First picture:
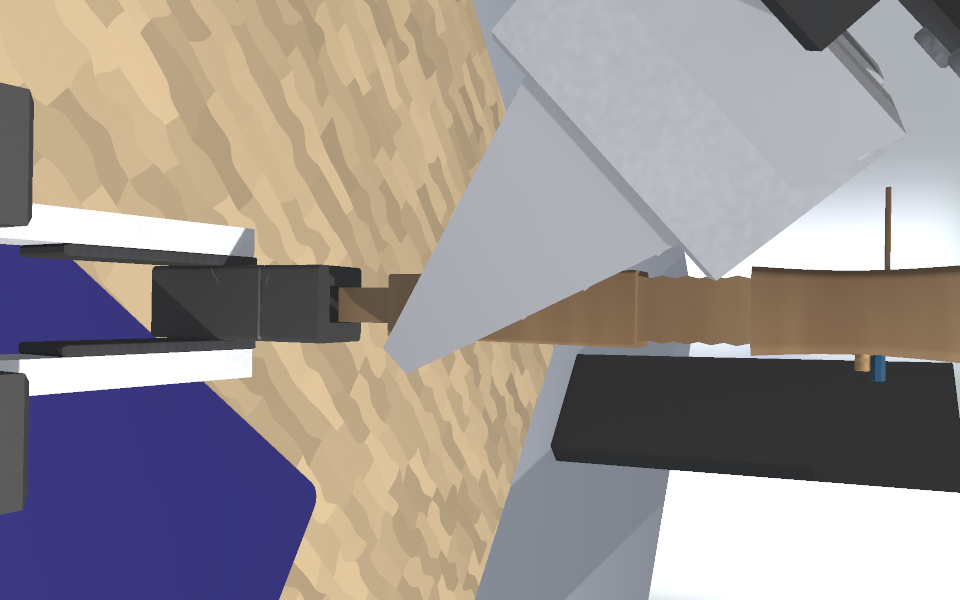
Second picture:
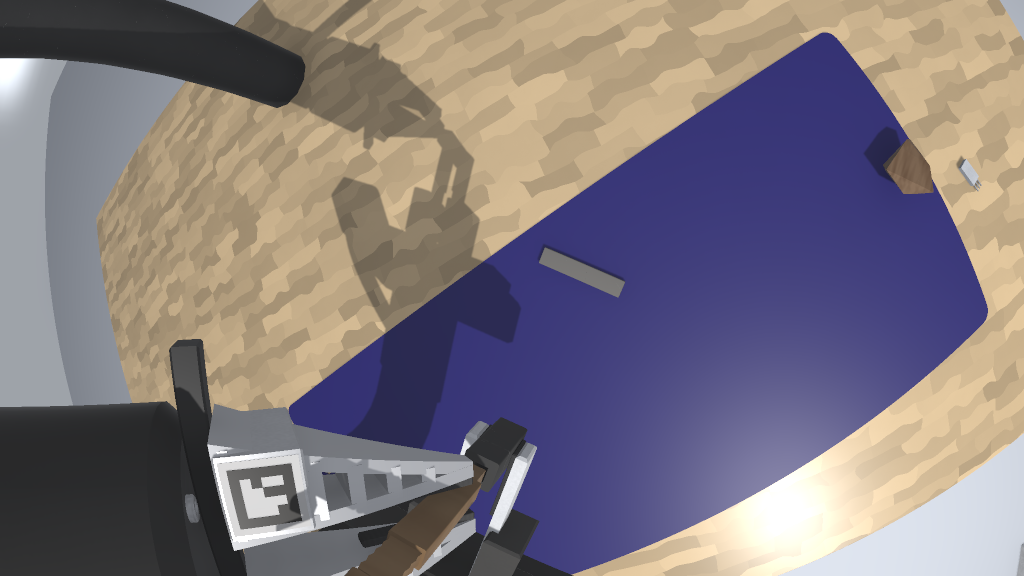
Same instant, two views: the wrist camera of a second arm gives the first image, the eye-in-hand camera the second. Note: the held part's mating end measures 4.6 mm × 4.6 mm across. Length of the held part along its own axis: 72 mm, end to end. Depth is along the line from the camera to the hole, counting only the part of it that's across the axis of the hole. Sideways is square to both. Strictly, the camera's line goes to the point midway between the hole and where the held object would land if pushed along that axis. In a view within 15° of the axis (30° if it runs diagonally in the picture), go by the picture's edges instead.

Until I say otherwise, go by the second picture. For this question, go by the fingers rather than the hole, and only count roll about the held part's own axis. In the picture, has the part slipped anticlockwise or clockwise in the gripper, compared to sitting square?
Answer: clockwise

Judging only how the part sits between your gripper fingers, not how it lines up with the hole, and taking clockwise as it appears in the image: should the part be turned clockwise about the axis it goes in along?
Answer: No
